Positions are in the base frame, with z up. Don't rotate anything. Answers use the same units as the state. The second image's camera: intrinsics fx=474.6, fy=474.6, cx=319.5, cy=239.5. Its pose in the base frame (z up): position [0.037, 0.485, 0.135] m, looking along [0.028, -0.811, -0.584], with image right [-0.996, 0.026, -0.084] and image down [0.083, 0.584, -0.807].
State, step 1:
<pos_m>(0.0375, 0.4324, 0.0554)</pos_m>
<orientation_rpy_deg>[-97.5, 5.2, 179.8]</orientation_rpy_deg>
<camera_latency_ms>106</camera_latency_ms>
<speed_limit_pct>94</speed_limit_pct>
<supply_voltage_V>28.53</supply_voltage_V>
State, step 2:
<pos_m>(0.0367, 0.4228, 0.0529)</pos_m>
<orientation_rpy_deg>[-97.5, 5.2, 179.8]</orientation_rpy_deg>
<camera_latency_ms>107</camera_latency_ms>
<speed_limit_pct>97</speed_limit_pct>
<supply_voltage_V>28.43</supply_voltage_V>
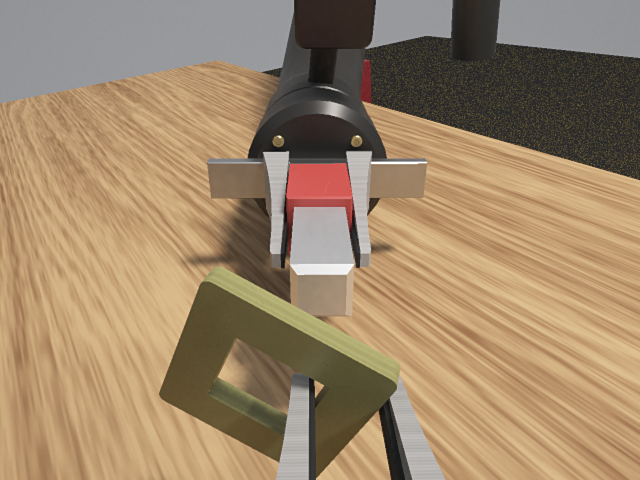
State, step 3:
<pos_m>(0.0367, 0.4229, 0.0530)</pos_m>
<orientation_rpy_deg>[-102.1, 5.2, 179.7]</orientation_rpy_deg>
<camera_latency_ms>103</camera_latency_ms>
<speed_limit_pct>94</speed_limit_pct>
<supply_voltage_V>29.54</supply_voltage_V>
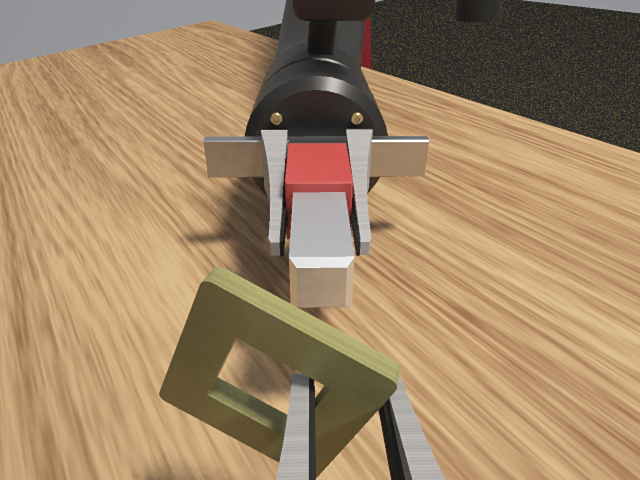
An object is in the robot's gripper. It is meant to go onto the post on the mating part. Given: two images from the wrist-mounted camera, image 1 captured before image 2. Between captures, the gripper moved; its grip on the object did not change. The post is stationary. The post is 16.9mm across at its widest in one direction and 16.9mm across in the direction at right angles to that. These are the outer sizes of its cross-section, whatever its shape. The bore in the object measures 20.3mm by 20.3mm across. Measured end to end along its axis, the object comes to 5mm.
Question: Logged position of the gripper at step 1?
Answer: (0.0375, 0.4324, 0.0554)
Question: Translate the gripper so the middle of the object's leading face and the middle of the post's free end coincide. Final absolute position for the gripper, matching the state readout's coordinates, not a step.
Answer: (0.0261, 0.3930, 0.0491)
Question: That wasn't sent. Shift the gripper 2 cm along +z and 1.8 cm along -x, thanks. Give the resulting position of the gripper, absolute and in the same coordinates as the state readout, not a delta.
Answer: (0.0187, 0.4229, 0.0730)
